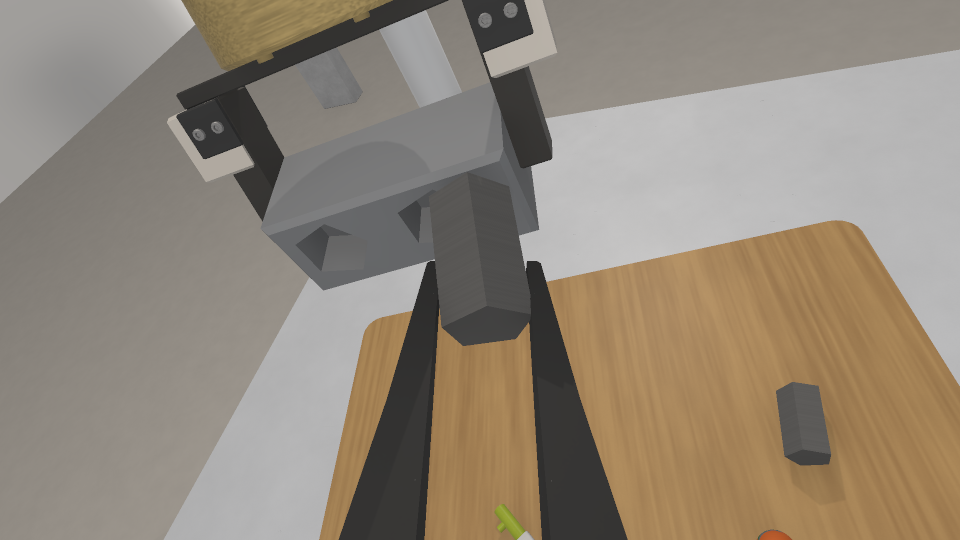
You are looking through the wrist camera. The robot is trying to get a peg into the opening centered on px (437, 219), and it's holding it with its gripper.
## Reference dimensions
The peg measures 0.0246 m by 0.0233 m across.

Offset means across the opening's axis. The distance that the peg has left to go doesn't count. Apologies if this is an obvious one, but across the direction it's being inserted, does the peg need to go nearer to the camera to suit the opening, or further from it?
further
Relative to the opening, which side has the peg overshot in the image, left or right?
Right
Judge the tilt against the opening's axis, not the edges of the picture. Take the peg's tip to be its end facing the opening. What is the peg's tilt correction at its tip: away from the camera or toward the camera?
The tip needs 9° away from the camera.
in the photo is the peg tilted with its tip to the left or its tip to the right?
left
